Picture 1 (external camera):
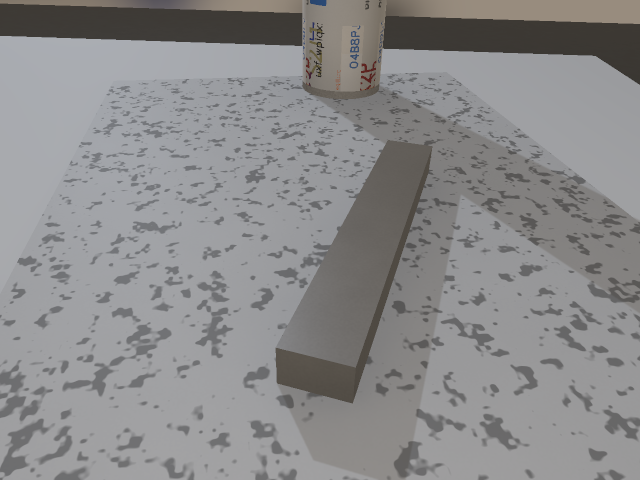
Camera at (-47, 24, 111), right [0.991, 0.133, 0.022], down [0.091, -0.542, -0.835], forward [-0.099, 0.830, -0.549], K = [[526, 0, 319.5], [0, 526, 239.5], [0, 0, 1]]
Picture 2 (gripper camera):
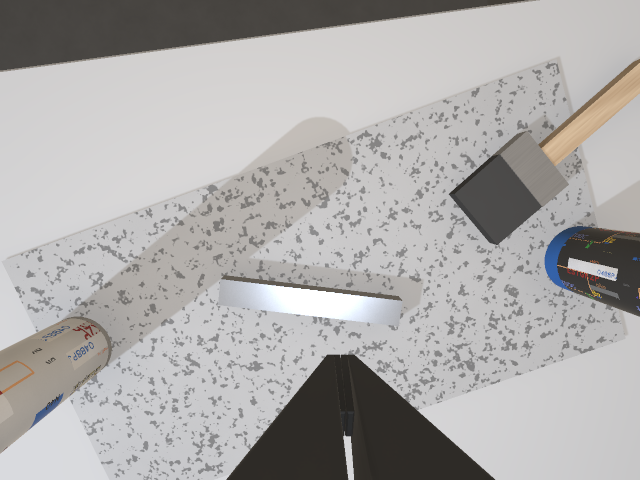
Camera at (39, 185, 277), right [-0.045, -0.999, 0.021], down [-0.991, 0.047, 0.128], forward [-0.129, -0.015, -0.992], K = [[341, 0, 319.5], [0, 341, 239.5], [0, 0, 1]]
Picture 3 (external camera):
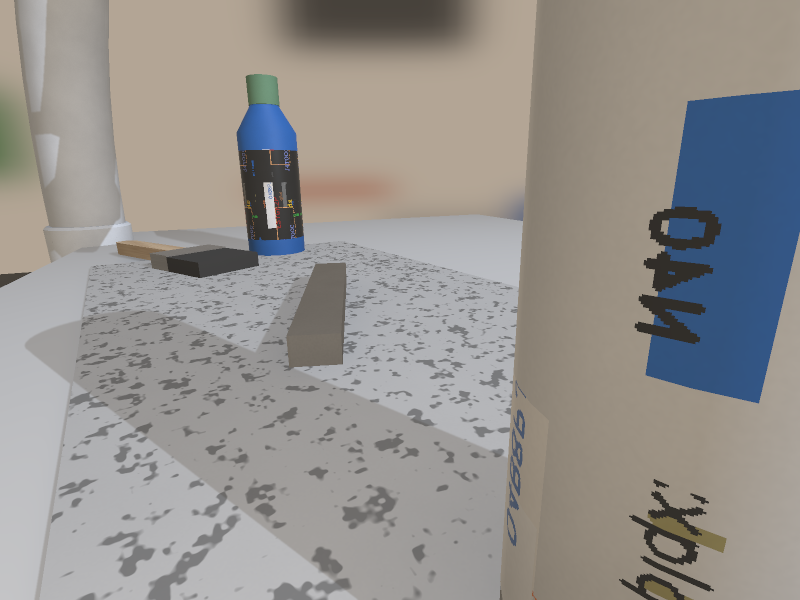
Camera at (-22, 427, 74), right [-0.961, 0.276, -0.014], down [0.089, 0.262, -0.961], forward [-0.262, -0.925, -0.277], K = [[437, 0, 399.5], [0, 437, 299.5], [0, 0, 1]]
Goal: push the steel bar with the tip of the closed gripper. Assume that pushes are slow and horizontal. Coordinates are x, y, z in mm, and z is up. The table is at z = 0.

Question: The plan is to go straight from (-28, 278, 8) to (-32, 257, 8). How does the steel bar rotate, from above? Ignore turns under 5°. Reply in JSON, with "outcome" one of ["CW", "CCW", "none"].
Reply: {"outcome": "none"}
